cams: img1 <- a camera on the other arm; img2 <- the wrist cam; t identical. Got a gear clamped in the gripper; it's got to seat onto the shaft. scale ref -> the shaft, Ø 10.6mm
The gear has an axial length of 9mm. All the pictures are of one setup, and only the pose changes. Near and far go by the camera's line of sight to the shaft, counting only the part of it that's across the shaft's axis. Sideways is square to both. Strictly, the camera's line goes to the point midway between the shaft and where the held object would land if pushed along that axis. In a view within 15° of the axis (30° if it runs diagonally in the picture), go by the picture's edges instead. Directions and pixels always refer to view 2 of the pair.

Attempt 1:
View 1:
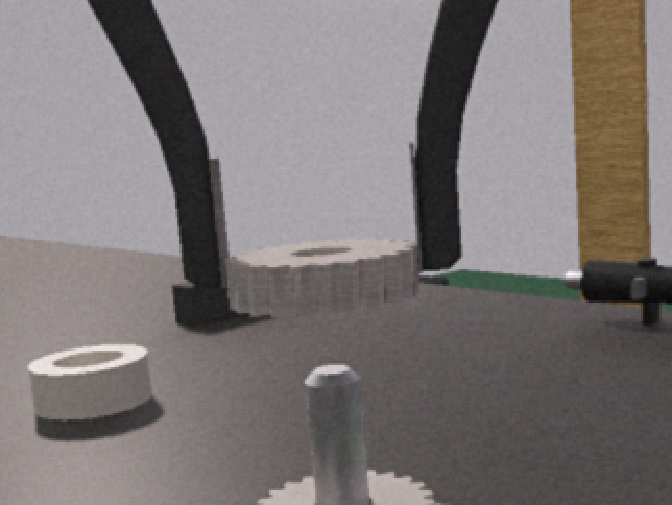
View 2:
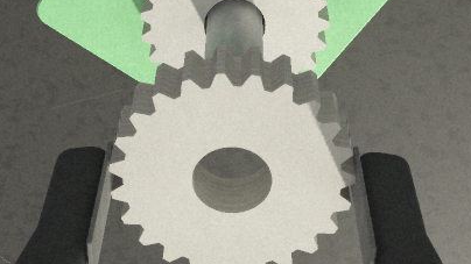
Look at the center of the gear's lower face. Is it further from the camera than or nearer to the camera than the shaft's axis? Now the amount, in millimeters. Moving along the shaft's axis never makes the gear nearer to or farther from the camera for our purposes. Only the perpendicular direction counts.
0 mm
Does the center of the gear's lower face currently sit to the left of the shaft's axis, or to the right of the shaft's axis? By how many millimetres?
0 mm
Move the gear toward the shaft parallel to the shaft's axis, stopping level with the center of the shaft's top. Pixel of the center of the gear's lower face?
x=233, y=100
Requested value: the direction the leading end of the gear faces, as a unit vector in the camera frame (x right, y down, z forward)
[0.02, -0.45, 0.89]

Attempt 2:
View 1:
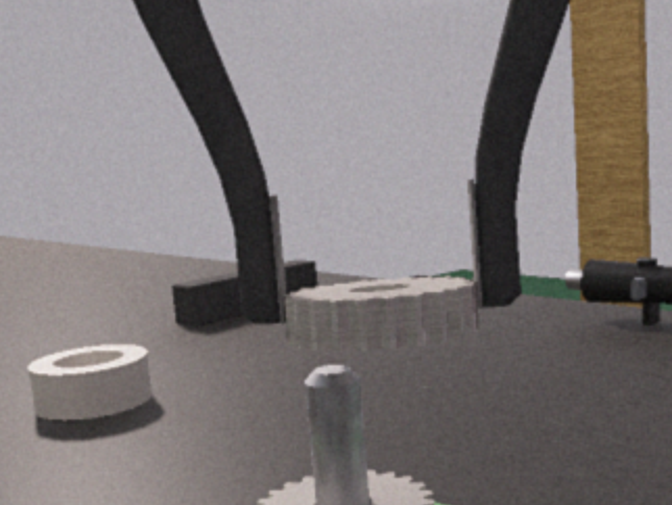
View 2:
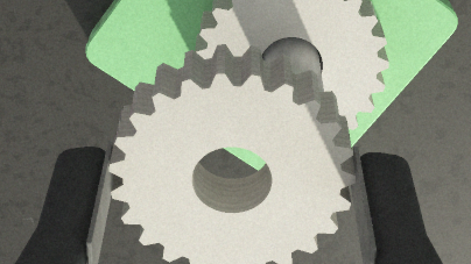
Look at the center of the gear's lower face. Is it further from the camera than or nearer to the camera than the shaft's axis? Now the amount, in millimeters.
Nearer, 2 mm
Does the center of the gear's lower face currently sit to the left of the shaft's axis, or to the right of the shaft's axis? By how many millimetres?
Left, 10 mm
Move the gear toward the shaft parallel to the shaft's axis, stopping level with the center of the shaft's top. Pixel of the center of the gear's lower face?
x=233, y=127
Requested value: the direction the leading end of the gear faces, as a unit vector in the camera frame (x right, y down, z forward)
[0.02, -0.45, 0.89]

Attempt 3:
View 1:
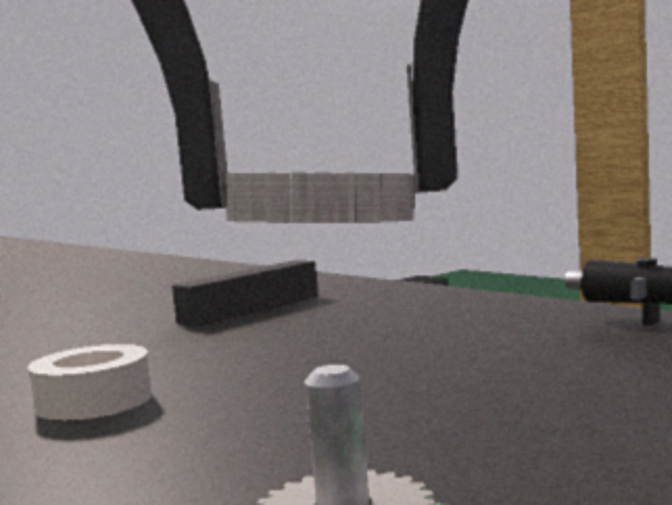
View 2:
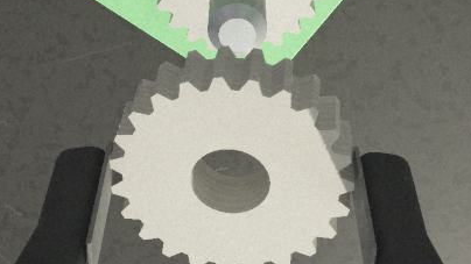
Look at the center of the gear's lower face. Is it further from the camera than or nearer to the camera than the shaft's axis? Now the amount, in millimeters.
Further, 5 mm
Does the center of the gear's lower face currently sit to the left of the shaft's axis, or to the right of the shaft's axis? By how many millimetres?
0 mm
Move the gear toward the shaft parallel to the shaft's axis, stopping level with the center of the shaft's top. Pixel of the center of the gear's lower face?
x=236, y=61
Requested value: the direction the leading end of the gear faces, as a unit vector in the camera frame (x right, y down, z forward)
[0.10, -0.48, 0.87]

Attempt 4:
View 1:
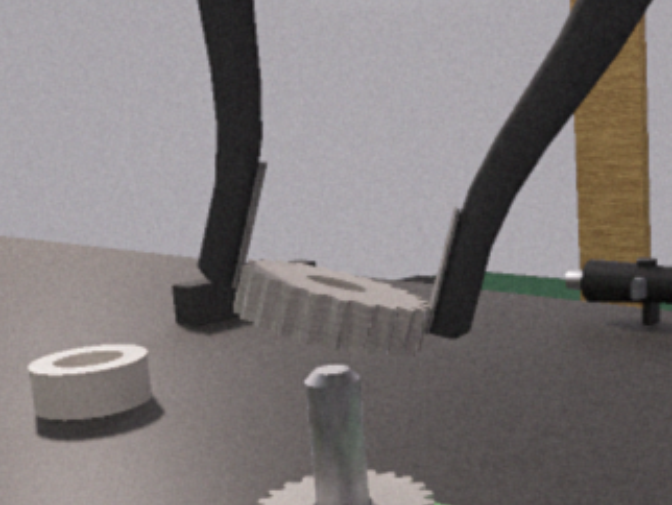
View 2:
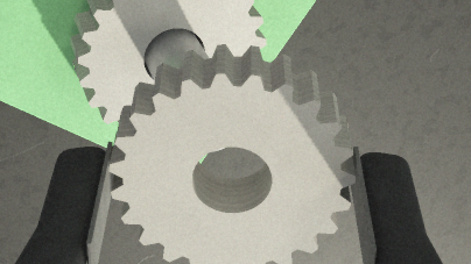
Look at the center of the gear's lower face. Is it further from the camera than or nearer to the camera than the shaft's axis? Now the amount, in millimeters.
Nearer, 2 mm
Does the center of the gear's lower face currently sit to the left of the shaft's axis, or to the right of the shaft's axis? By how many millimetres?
Right, 1 mm
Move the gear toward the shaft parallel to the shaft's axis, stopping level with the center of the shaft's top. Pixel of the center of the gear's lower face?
x=216, y=120
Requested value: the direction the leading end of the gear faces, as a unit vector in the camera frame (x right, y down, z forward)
[0.02, -0.45, 0.89]
